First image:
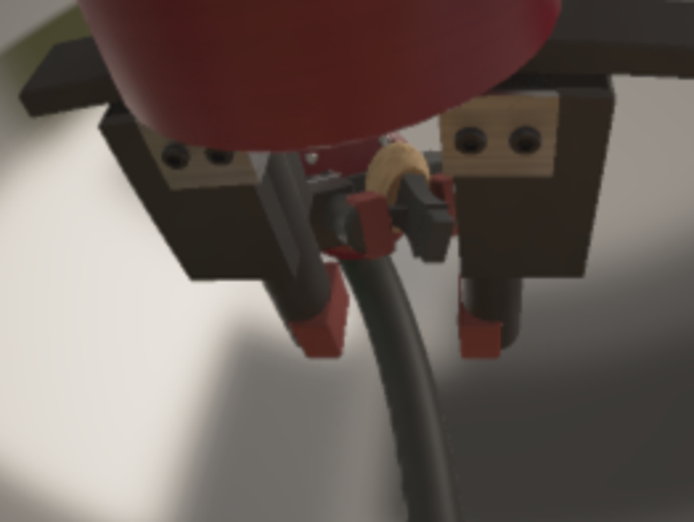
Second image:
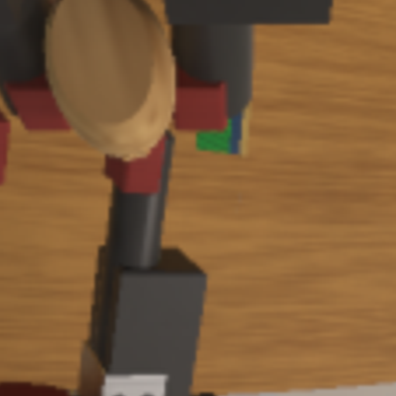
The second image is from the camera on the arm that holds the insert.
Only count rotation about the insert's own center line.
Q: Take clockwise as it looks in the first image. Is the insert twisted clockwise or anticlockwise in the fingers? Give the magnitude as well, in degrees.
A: 16 degrees clockwise
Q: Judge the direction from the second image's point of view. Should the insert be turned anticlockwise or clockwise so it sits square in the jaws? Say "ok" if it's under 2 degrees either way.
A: clockwise
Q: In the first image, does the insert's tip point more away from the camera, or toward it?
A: toward
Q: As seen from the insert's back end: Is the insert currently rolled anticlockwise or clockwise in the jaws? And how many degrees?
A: 16 degrees anticlockwise
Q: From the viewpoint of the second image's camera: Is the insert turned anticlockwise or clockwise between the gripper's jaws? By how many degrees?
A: 16 degrees anticlockwise
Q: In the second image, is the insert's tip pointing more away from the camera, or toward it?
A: away
